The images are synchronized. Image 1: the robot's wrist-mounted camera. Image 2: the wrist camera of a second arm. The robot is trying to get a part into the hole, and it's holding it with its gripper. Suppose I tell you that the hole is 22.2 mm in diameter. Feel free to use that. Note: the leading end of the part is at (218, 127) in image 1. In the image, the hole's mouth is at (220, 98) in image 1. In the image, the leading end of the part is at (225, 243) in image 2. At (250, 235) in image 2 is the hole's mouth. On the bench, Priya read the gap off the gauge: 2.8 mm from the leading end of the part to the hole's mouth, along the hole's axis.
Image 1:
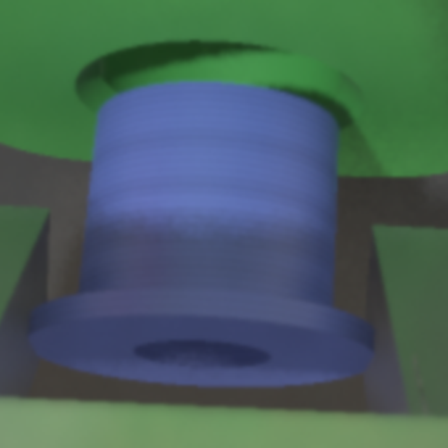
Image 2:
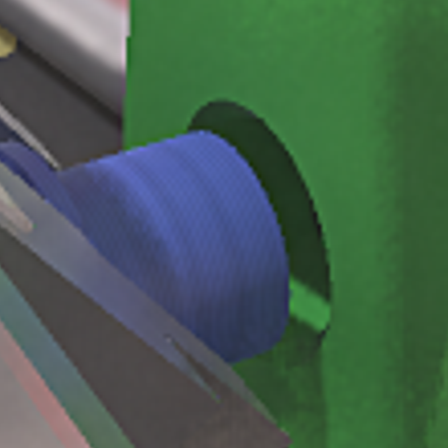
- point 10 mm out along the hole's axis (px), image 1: (212, 205)
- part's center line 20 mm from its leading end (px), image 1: (202, 352)
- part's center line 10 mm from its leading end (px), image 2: (131, 274)
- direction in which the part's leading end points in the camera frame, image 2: [0.87, -0.29, 0.41]
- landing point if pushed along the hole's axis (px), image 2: (250, 235)
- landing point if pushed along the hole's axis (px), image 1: (220, 98)
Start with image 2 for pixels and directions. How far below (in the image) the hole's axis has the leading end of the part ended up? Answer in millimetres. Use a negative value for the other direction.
0
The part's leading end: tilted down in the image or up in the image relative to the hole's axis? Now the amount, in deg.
0°
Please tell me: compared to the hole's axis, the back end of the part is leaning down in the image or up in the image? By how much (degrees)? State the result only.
0°
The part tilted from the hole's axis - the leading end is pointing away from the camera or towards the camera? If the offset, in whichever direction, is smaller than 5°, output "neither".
neither
